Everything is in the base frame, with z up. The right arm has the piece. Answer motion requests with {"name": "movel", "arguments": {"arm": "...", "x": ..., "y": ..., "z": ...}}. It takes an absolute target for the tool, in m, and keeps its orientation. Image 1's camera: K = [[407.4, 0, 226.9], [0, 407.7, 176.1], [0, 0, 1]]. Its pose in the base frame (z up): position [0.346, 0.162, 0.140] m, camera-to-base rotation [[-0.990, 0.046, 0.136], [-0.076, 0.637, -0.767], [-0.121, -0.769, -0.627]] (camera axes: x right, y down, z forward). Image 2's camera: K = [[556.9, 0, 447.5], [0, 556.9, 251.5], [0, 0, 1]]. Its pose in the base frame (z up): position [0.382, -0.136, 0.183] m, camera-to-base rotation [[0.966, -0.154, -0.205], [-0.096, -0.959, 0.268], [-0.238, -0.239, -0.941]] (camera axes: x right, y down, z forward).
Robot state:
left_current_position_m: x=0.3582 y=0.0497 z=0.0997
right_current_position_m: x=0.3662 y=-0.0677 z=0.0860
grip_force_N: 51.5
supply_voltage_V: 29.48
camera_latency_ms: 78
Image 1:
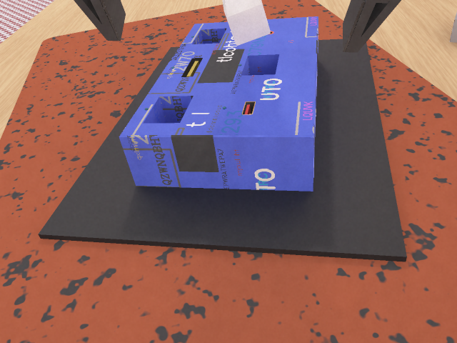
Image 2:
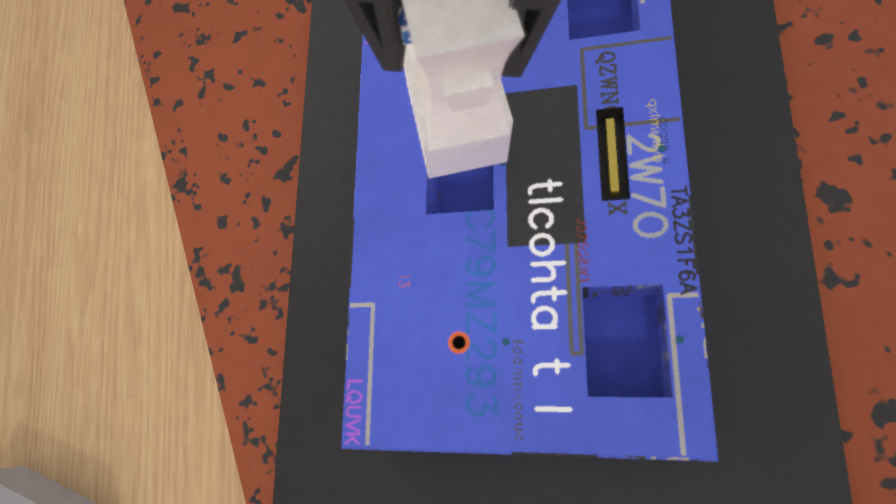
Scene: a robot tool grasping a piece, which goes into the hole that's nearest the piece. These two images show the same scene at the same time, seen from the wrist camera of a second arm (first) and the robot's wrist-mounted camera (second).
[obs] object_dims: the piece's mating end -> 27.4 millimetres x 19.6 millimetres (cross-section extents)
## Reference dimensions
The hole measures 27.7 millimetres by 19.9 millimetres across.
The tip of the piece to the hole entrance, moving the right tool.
{"name": "movel", "arguments": {"arm": "right", "x": 0.3622, "y": -0.0694, "z": 0.0646}}
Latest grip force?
51.5 N
